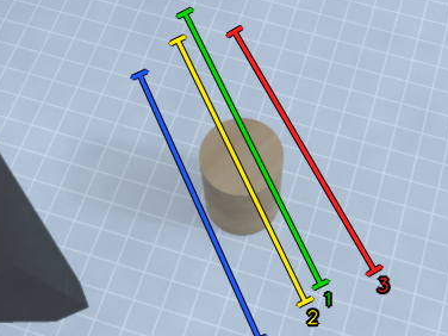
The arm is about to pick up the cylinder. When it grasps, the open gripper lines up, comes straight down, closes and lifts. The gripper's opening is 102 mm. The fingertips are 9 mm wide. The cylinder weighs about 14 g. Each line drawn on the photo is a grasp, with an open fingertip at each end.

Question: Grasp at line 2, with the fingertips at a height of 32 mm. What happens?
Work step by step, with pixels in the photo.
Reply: Open fingertips: (177, 40) and (305, 301)
Way in: clear.
The fingers overlap it by 9 mm from their tips.
Width at the pads: 26 mm
Once gripped, the pads press on it head-on.
Weight: about 14 g
Center of mass: (242, 179), 1 mm horizontally from the middle of where it's gripped
The pads can hold that.
Answer: It's held firmly, and lifts cleanly.
